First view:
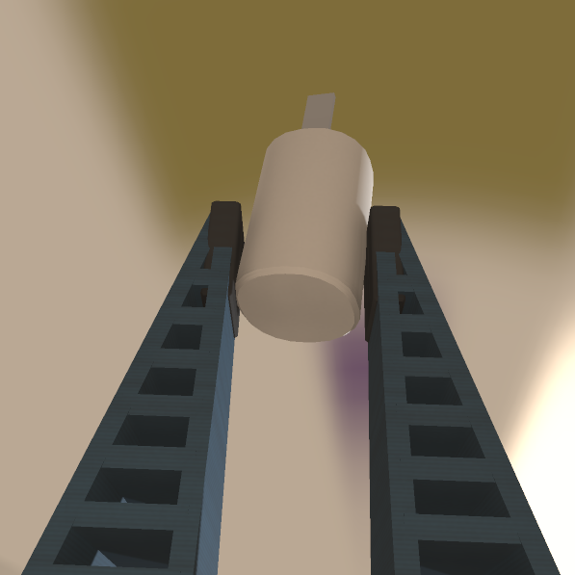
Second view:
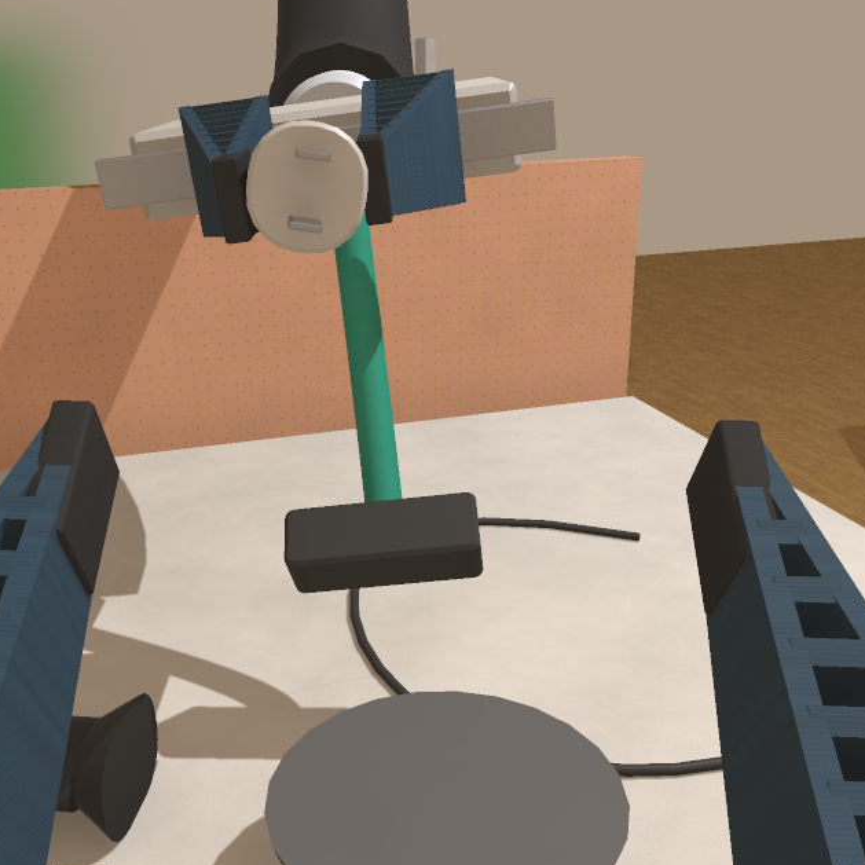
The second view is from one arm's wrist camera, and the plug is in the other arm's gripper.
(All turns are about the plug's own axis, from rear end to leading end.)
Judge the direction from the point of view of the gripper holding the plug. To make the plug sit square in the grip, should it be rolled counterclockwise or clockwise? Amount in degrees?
clockwise, 15.3 deg
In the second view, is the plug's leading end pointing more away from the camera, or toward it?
toward
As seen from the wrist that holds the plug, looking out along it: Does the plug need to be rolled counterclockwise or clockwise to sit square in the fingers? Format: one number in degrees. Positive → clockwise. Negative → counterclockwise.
15.3
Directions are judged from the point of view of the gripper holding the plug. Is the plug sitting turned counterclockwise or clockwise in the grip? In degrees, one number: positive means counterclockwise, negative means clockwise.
15.3
